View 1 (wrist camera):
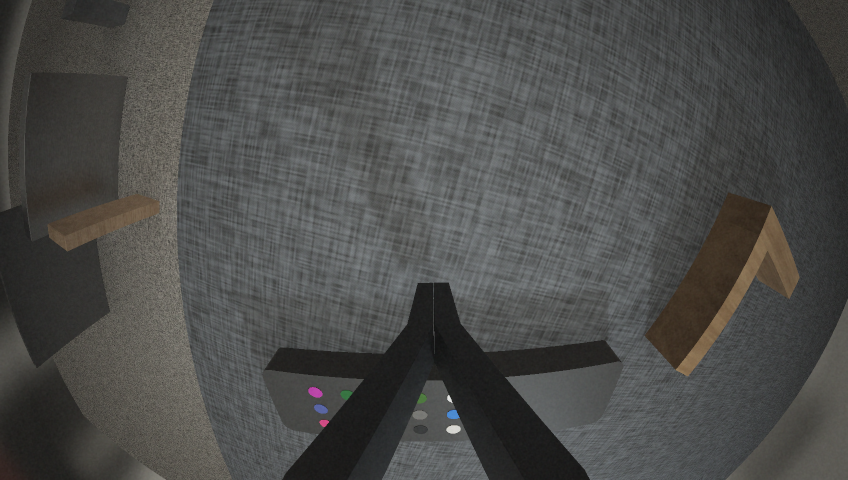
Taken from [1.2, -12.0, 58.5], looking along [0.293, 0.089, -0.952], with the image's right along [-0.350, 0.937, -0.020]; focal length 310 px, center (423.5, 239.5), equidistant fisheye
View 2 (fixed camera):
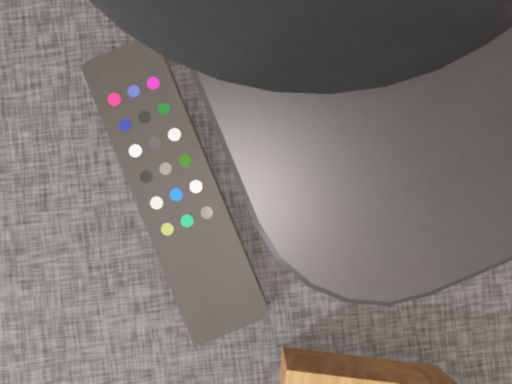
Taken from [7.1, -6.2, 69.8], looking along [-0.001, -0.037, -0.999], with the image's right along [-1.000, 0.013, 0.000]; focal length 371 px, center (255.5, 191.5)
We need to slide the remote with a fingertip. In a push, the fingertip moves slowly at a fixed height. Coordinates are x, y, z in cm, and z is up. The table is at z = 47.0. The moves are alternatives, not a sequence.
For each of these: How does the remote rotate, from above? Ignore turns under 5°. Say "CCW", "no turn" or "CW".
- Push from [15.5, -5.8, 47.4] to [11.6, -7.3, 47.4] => no turn
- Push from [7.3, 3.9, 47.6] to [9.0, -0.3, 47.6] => no turn
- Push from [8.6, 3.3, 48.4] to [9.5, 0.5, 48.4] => no turn
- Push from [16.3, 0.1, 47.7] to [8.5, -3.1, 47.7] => CCW
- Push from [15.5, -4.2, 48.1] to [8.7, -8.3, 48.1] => CCW
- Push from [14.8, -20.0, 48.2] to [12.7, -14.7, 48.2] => no turn
